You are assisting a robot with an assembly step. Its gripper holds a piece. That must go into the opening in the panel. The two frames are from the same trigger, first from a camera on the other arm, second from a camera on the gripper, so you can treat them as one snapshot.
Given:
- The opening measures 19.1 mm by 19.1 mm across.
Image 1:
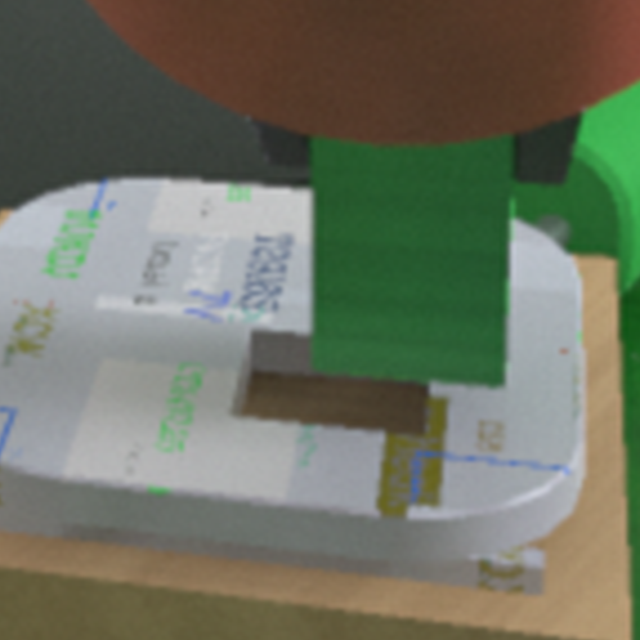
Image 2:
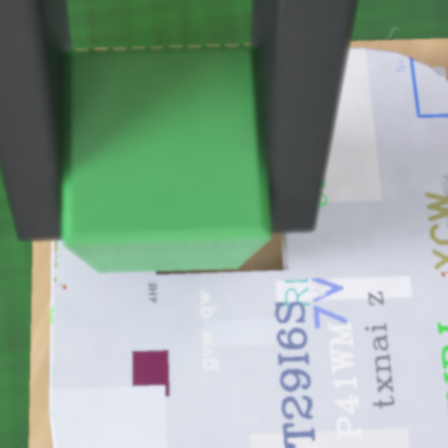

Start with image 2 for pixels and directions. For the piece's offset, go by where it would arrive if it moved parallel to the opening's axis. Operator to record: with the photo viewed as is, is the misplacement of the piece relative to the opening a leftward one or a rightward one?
Leftward
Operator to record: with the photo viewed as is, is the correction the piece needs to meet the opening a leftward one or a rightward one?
Rightward
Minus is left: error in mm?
-7.7 mm
